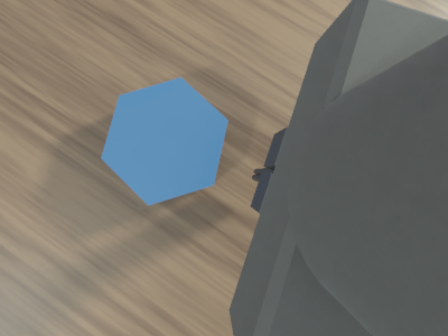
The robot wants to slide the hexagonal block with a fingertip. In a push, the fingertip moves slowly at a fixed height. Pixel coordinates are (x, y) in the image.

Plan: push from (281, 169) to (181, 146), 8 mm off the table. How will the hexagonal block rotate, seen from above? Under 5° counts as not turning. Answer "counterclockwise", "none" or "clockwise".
none
